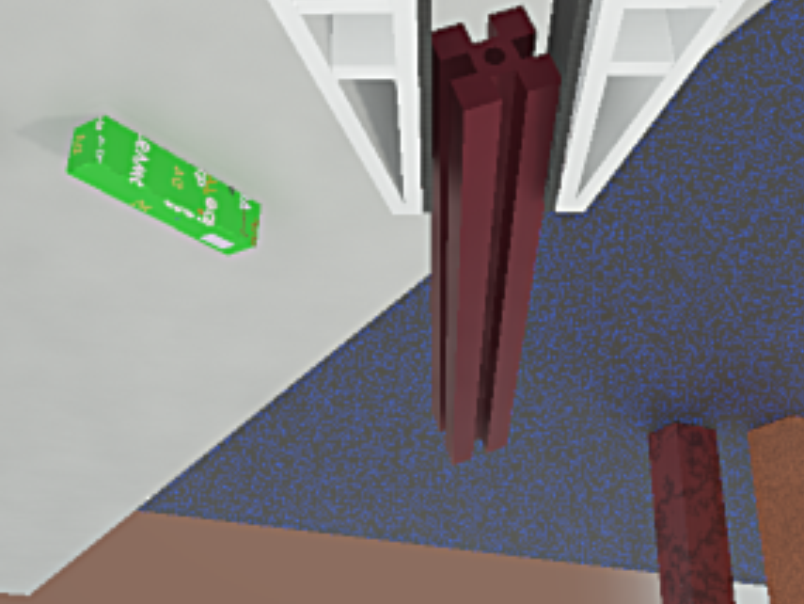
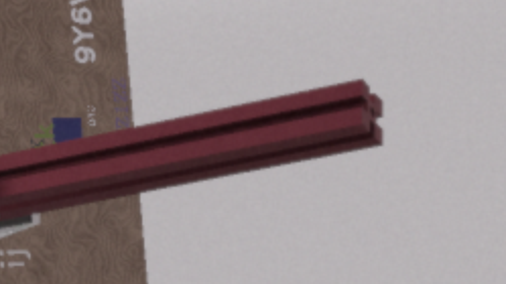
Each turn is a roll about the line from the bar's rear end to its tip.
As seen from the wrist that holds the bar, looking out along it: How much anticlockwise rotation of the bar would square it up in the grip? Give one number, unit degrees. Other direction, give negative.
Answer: -19
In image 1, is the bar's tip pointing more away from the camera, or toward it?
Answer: Away
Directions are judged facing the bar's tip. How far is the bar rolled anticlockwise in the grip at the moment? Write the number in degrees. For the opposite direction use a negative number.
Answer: -19
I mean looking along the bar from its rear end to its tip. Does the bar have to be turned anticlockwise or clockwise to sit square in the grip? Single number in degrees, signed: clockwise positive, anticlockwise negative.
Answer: 19
